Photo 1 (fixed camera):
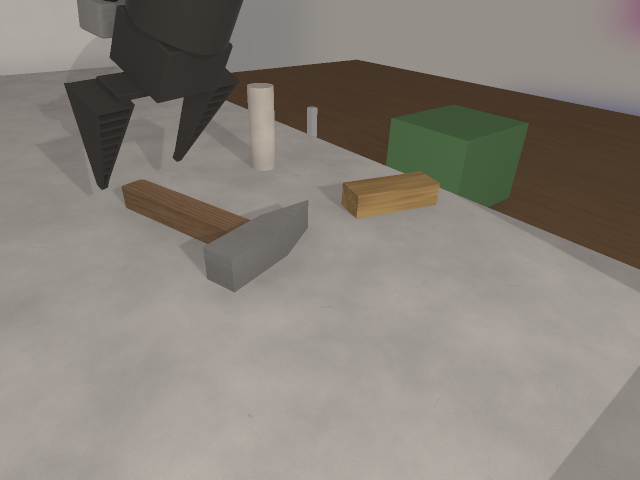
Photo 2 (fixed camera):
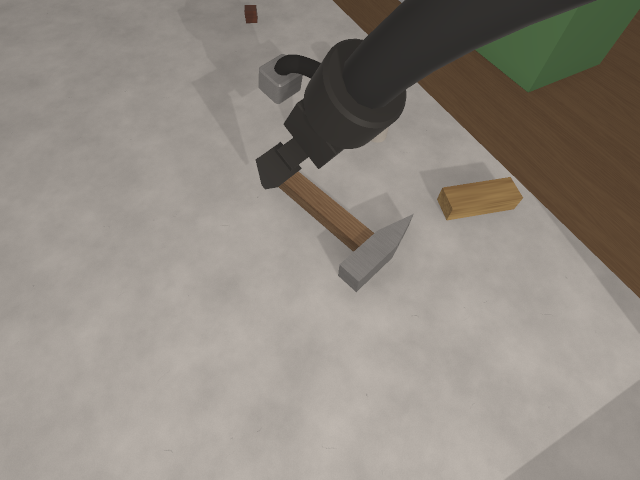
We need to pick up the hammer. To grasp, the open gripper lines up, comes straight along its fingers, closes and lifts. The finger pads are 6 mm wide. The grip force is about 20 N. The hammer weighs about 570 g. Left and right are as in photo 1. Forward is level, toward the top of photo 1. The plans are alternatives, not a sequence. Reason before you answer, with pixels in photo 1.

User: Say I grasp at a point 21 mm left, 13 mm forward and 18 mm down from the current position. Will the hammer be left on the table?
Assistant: Open fingertips: (92, 197) and (160, 172)
Their height above the table: 19 mm
Way in: clear.
The fingers overlap it by 4 mm from their tips.
They meet a corner or a slope.
That's too steep for friction to hold.
Answer: Yes

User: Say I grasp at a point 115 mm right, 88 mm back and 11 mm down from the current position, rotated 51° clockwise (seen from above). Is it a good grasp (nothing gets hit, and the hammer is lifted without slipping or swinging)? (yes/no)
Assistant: Open fingertips: (204, 234) and (305, 230)
Their height above the table: 26 mm
Way in: clear.
The fingers overlap it by 4 mm from their tips.
They meet a corner or a slope.
That's too steep for friction to hold.
Answer: no

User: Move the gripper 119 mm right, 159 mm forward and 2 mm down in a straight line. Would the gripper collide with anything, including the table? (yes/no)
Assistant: Path of the gripper's tip: (142, 171) to (283, 127)
Height above the table: 37 mm to 35 mm
After 79 mm, a finger hits the cylinder at (257, 88).
Answer: yes
